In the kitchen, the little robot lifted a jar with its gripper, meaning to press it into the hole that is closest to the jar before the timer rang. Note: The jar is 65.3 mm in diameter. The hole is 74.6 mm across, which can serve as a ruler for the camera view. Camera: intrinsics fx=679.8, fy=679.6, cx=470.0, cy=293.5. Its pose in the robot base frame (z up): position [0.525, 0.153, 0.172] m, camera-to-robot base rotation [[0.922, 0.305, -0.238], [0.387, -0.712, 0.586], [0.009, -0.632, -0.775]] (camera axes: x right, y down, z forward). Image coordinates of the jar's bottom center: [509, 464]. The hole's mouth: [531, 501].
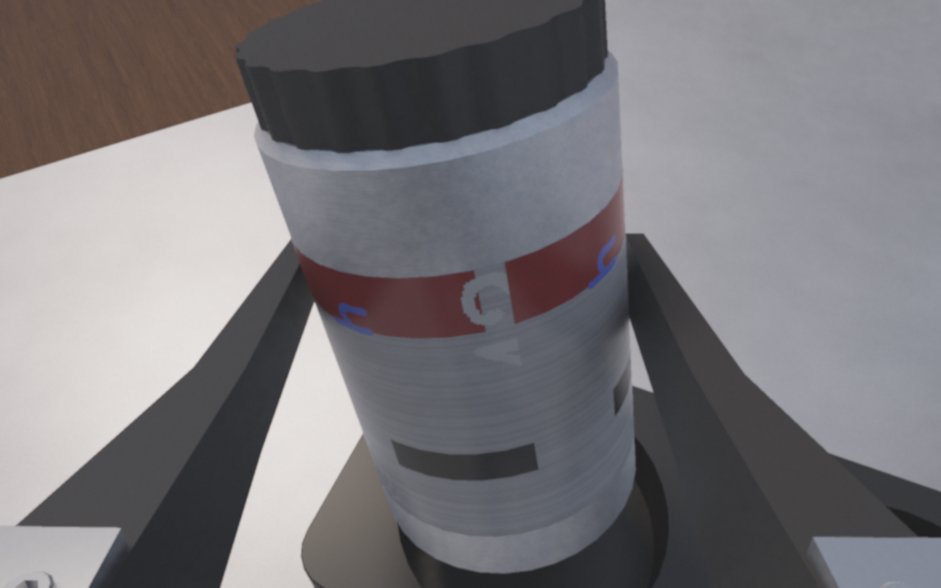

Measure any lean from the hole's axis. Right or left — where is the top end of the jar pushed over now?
It is pushed over to the left.
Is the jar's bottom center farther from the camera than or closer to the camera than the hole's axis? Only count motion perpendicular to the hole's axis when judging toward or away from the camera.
farther
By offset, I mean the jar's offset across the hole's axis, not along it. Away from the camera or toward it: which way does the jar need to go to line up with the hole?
toward
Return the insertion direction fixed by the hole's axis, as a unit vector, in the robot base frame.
[0.00, 0.00, -1.00]
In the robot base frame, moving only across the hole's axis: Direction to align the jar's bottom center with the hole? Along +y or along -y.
-y
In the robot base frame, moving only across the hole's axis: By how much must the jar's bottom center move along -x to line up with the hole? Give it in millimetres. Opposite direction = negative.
-8.0
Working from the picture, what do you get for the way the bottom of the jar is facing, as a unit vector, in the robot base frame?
[0.26, -0.18, -0.95]
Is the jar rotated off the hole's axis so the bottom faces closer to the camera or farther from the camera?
closer
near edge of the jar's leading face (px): [483, 568]
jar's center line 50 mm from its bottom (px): [478, 315]
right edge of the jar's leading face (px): [627, 469]
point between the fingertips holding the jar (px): [470, 252]
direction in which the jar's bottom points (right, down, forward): [0.17, 0.81, 0.57]
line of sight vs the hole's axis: 22.9°
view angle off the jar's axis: 41.1°
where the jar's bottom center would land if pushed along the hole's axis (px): [506, 485]
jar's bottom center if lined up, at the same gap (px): [535, 480]
